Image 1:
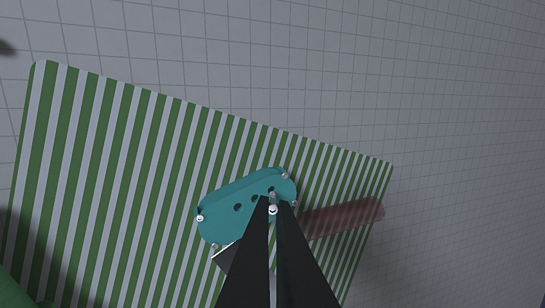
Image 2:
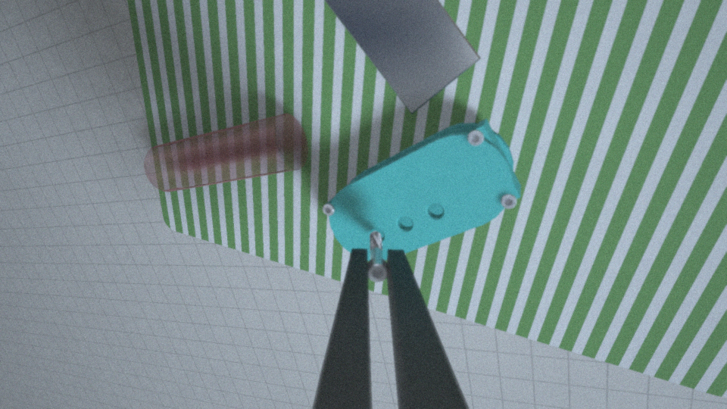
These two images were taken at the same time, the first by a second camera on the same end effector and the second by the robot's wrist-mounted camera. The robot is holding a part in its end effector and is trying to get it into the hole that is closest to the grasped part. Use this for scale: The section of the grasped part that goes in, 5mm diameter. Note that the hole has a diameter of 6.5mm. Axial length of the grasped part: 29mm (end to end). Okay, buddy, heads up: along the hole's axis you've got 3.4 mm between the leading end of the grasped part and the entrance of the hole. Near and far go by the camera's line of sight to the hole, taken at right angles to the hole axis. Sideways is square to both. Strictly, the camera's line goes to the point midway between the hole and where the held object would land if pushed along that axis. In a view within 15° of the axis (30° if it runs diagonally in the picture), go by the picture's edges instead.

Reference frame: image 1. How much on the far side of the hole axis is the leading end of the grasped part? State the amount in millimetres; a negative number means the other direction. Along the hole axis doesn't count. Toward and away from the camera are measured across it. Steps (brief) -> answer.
Image 1: leading end at x=272, y=193, hole at x=272, y=190
Image 2: leading end at x=375, y=236, hole at x=376, y=235
Let g be the gap along the axis, d the offset away from image 1's camera, and s the offset to the right in image 1
s ≈ -1.6 mm
In image 1 it looks 2.2 mm out along the axis: 0.5 g + 0.87 d + 0.01 s = 2.2
In image 2 it looks 0.5 mm out along the axis: 0.56 g - 0.12 d + 0.82 s = 0.5
Solving: g = 3.4 mm, d = 0.6 mm
Answer: 0.6
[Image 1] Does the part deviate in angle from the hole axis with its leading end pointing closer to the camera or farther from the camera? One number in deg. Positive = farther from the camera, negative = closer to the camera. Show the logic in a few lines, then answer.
Leading end at x=272, y=193
20 mm back along its center line: x=272, y=204
If it were straight, that would be at x=282, y=204
The difference has a component of 6.4 px closer to the camera
At about 1.22 px/mm, that's 6.4 / 1.22 = 5.2 mm
Its rear end leans asin(5.2 / 20) = 15° that way, so its leading end points farther from the camera
Answer: 15
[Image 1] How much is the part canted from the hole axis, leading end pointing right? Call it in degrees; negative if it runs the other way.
14
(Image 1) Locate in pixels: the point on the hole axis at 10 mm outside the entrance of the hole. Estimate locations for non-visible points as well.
x=276, y=195
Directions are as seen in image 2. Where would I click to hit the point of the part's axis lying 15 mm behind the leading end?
x=376, y=253
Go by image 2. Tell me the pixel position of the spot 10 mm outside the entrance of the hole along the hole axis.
x=368, y=246
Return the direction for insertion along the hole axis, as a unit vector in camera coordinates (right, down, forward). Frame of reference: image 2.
[0.35, -0.39, 0.85]
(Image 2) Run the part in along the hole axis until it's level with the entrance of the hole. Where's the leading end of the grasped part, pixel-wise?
x=377, y=232
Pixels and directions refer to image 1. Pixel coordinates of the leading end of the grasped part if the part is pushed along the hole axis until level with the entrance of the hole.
x=271, y=192
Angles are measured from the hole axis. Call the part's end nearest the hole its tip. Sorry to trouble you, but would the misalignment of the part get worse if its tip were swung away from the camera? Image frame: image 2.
Yes
